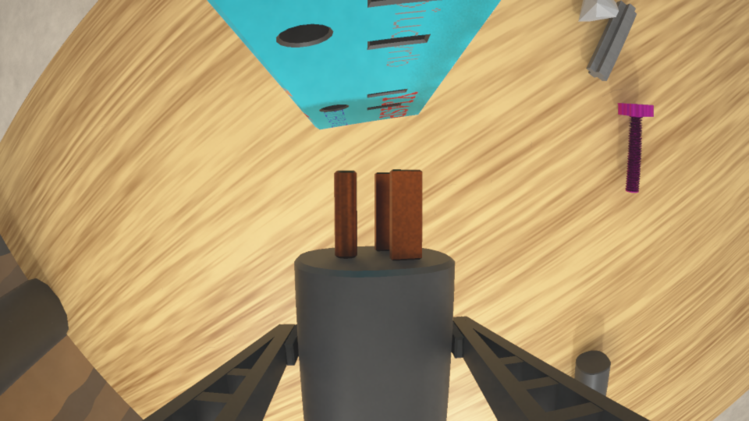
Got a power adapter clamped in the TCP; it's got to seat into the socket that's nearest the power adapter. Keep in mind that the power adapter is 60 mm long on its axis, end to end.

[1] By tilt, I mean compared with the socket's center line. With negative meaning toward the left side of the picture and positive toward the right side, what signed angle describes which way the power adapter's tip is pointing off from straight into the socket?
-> +9°
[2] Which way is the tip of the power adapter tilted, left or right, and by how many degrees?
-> Right, 9 degrees
